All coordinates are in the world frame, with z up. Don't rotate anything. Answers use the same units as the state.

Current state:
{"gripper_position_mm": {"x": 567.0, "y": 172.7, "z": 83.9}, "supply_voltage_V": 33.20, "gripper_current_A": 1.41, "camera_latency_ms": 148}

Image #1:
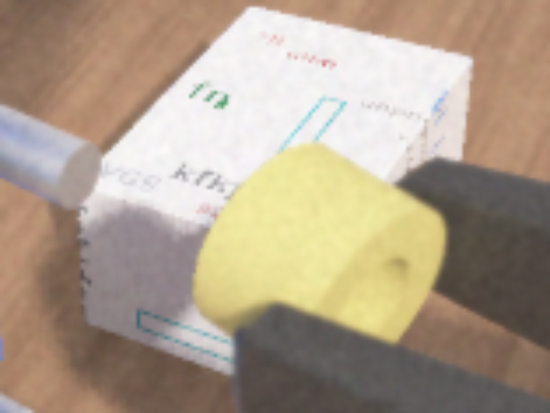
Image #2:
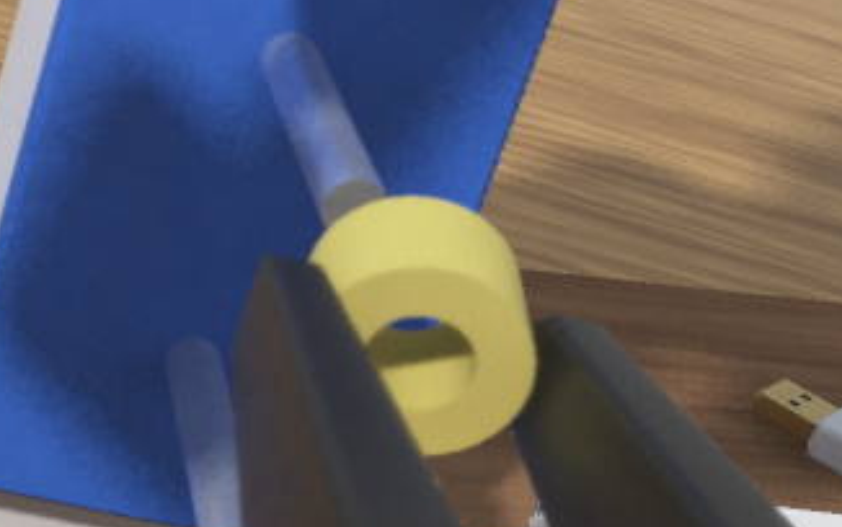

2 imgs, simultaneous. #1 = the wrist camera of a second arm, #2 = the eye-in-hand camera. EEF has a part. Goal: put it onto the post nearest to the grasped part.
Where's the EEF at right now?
{"x": 567.0, "y": 172.7, "z": 83.9}
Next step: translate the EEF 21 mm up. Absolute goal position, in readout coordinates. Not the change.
{"x": 567.0, "y": 172.7, "z": 104.9}
